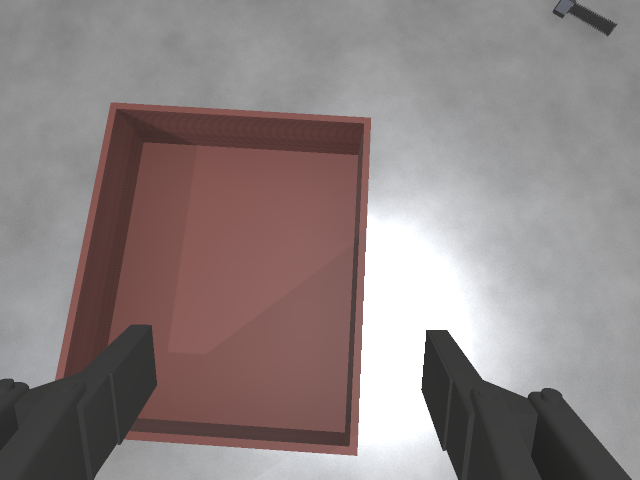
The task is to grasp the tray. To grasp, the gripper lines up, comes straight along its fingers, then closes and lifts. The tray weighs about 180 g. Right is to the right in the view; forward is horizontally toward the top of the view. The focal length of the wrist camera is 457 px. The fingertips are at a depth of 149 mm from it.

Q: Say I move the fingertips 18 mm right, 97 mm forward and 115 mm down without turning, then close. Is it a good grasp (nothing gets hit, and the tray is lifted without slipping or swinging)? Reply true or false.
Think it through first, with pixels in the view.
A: Open fingertips: [262, 195] and [403, 197]
Their height above the table: 21 mm
Way in: clear.
The fingers overlap it by 36 mm from their tips.
Width at the pads: 3 mm
Once gripped, the pads press on it head-on.
Weight: about 180 g
Center of mass: [232, 272]
The pads can hold that.
Answer: true

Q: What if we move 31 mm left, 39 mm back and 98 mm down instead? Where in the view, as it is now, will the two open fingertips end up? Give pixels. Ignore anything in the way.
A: [154, 434] and [326, 437]

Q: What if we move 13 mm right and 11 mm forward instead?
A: [197, 320] and [461, 325]

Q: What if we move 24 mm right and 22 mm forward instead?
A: [230, 288] and [489, 292]

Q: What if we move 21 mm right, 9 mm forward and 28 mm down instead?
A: [234, 332] and [458, 336]
